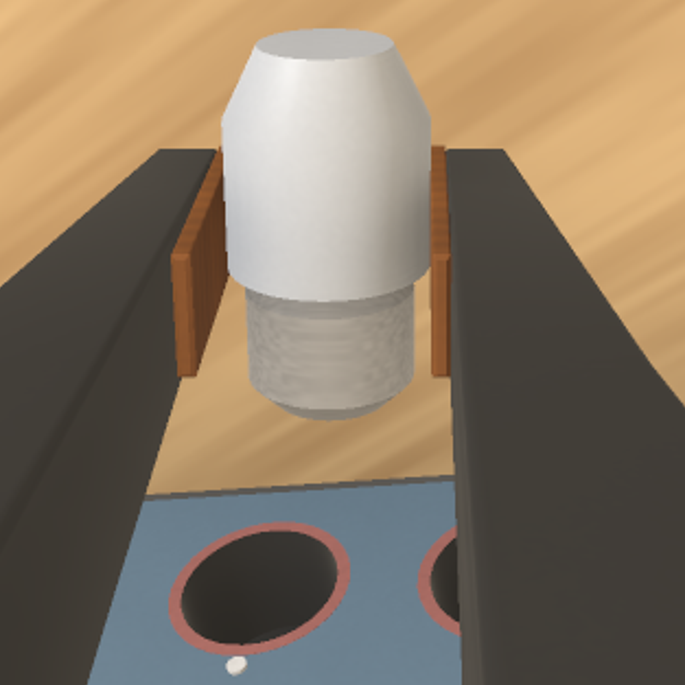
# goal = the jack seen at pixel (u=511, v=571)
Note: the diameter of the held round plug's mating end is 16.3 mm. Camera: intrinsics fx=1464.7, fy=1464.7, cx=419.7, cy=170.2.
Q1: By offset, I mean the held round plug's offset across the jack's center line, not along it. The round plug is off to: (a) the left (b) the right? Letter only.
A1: a
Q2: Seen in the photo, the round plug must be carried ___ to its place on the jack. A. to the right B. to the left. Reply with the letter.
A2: A
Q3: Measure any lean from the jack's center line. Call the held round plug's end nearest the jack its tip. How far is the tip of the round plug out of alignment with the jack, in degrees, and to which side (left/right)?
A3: 10 degrees, left
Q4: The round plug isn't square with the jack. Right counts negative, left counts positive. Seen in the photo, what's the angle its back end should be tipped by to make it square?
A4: 10°
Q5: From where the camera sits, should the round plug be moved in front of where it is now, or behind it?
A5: in front
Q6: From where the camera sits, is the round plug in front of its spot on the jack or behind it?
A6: behind
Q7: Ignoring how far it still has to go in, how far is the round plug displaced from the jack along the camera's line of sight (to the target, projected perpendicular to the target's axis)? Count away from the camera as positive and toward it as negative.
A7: +7 mm
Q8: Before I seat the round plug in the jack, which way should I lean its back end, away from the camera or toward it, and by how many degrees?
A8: Toward the camera, by 8 degrees.
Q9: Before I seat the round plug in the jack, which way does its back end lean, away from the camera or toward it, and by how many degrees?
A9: Away from the camera, by 8 degrees.
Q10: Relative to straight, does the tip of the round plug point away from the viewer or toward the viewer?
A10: toward
